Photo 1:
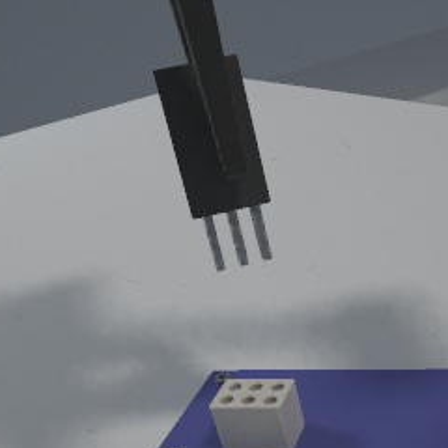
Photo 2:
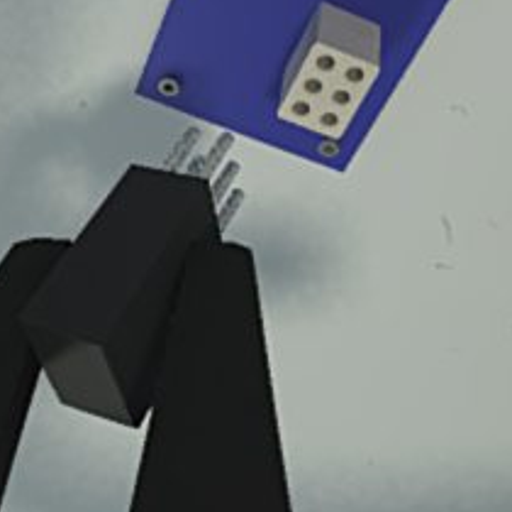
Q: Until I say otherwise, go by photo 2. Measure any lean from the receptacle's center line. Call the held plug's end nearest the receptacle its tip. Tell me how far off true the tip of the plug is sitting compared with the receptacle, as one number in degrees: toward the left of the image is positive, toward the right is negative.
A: -15°
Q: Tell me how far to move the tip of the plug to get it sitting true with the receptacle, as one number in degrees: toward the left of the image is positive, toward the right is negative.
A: 15°
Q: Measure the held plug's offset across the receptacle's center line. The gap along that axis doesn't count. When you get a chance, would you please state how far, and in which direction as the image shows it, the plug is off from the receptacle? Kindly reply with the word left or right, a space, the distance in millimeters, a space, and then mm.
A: left 14.6 mm
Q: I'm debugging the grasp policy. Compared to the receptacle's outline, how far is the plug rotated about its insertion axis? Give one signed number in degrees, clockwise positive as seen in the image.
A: -29°
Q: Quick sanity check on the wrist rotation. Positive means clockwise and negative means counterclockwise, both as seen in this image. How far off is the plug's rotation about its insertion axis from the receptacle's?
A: -29°
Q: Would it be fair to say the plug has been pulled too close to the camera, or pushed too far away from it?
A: pulled
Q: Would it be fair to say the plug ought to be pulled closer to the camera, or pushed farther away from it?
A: pushed
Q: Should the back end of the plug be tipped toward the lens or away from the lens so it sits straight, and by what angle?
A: Toward the lens, 3°
